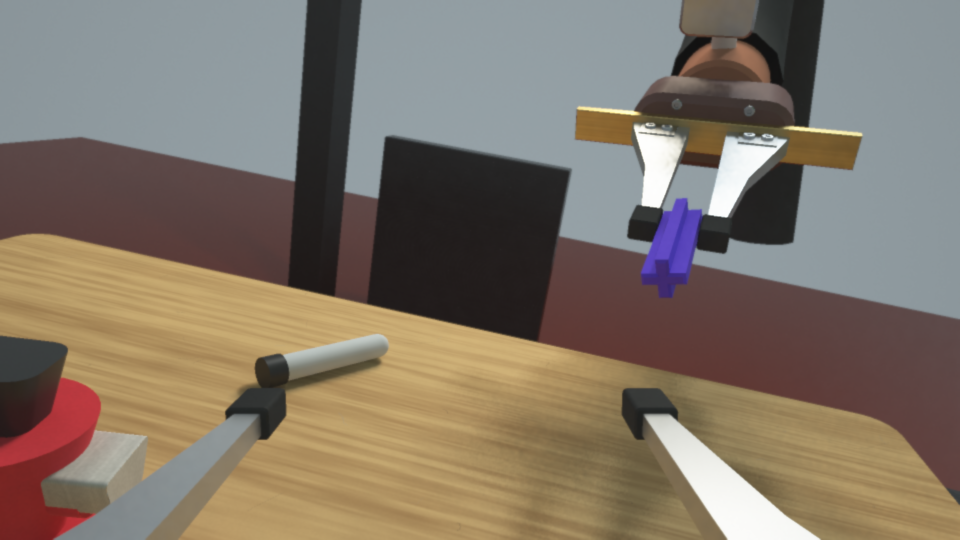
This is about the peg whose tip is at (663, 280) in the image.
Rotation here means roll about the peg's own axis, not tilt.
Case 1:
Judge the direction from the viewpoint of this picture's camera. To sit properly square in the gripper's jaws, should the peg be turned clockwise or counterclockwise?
clockwise
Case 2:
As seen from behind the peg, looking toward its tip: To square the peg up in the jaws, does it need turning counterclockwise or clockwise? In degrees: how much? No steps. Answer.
counterclockwise, 12.5 deg
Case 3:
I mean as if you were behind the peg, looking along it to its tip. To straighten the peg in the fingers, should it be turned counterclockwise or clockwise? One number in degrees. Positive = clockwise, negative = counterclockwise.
-12.5
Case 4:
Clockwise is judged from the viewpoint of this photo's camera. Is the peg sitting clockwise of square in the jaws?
no
